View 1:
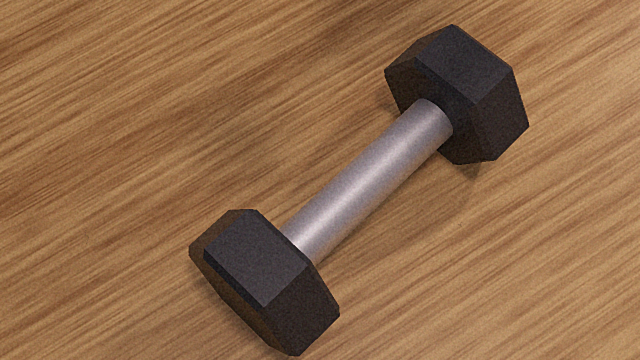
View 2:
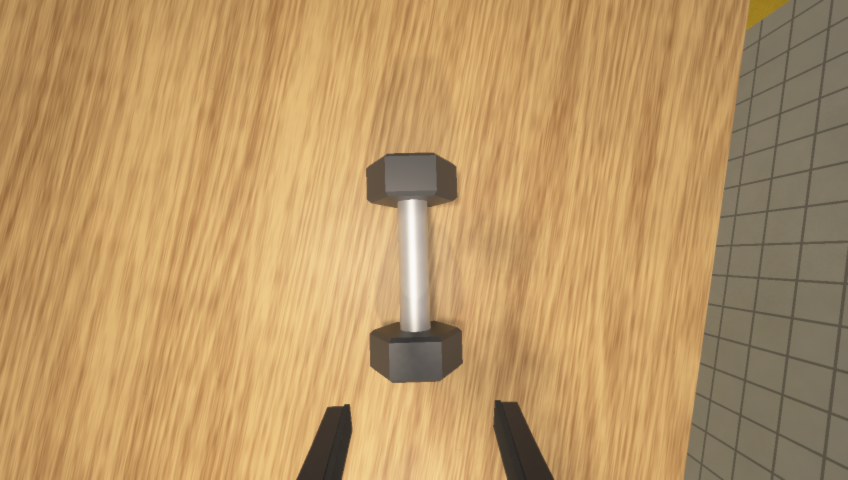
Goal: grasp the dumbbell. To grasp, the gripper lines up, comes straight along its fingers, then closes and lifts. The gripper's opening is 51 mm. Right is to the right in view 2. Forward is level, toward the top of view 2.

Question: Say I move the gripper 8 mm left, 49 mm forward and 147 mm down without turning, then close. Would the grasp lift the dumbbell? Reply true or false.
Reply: true

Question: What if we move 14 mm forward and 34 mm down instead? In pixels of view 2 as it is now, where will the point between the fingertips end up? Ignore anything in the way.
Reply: (422, 349)

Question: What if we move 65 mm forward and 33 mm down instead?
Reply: (422, 239)
